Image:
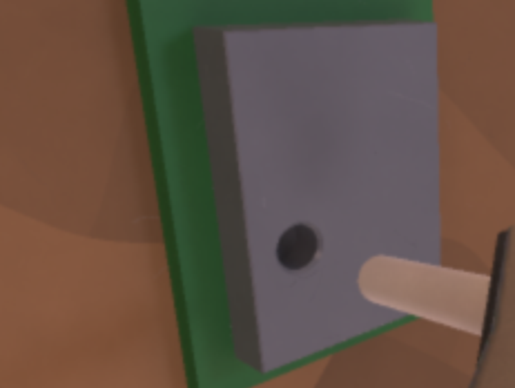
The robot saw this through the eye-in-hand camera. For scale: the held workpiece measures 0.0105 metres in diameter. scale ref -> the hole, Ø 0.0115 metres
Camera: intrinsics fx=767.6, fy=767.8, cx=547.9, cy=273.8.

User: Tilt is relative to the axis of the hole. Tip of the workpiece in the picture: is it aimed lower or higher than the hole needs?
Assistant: lower
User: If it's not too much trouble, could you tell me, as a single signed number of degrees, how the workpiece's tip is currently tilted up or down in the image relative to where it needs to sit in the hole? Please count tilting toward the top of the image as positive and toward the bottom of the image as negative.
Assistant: -4°
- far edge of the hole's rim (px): (317, 255)
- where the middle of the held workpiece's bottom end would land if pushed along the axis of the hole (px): (298, 245)
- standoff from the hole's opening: 31 mm
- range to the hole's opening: 19.7 cm
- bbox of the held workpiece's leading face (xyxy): [358, 255, 401, 302]
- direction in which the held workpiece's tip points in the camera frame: [-0.61, -0.11, 0.78]
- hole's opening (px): (300, 248)
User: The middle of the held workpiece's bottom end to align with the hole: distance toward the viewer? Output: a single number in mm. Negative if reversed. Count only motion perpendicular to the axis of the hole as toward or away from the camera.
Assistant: -1
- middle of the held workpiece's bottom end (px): (380, 279)
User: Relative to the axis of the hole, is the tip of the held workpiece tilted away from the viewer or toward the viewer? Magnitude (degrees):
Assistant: away, 17 deg
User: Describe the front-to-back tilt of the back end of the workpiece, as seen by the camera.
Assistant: Leaning toward the camera
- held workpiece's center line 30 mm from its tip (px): (450, 297)
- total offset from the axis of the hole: 1 mm
